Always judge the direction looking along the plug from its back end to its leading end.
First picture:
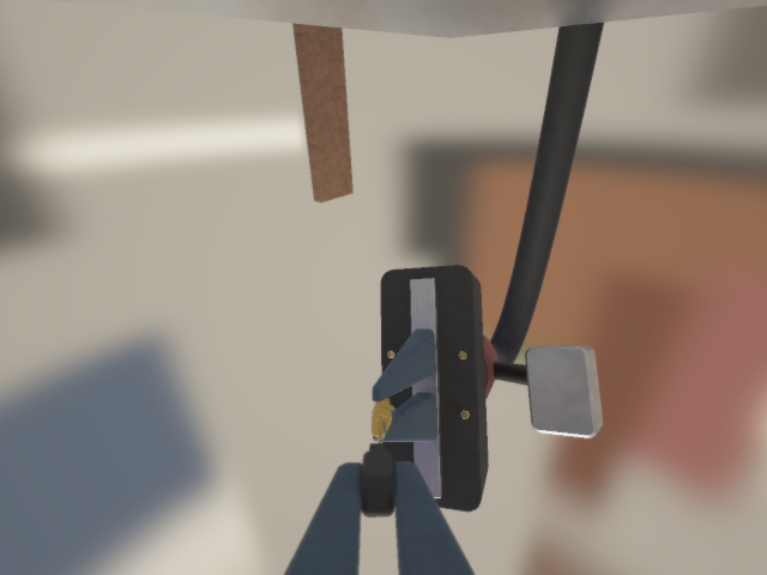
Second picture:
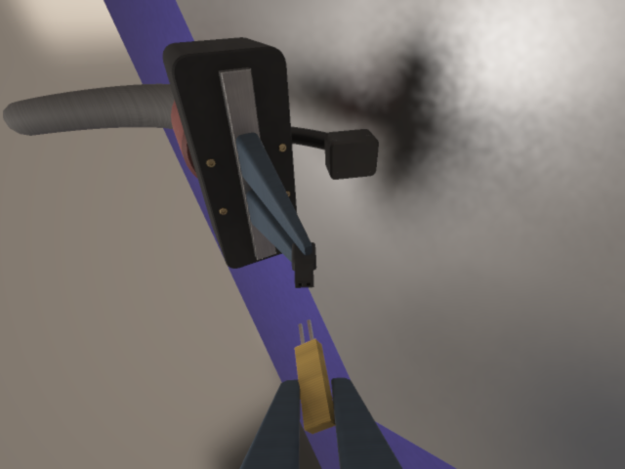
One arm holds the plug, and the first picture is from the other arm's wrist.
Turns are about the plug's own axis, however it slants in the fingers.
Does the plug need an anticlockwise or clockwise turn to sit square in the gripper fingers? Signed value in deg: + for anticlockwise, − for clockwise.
-26.0
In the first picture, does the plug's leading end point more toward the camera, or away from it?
Toward
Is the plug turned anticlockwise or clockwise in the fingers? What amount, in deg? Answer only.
Anticlockwise, 26.0°
